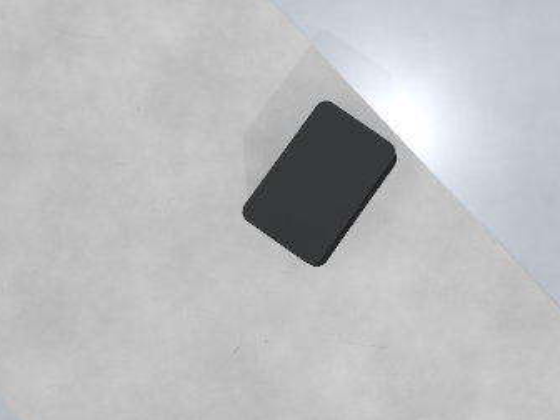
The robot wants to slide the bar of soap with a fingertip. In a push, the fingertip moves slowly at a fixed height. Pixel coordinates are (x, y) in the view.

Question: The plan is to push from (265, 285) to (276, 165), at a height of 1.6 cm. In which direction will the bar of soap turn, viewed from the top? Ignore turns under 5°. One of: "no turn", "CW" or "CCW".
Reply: CW
